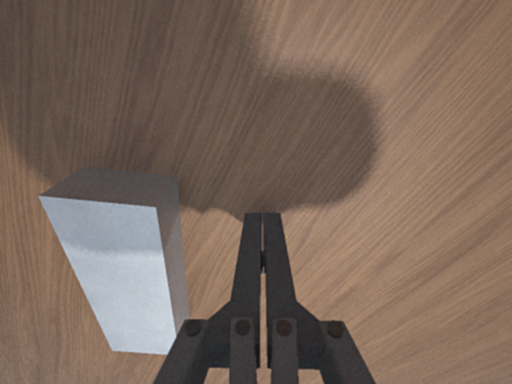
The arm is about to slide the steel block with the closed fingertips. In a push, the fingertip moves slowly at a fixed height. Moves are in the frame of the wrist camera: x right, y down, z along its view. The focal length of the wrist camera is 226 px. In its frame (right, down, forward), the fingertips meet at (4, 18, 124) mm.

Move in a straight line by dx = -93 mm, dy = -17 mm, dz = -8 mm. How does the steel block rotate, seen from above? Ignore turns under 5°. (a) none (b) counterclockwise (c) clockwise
b

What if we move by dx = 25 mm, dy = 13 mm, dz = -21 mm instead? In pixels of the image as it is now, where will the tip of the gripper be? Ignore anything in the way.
(318, 259)
